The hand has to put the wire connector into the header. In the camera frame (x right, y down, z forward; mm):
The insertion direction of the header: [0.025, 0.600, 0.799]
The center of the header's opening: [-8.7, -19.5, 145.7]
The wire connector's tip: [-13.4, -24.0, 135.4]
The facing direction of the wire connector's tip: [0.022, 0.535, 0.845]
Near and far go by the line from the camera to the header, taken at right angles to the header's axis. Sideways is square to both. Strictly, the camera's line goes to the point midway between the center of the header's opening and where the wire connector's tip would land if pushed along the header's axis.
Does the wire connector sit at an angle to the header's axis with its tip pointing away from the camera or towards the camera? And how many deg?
5° away

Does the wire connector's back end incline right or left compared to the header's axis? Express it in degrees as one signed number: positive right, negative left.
0

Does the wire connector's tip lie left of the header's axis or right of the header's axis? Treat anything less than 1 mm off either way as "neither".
Left

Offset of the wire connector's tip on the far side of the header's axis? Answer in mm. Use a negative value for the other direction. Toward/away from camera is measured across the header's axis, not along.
-1.9
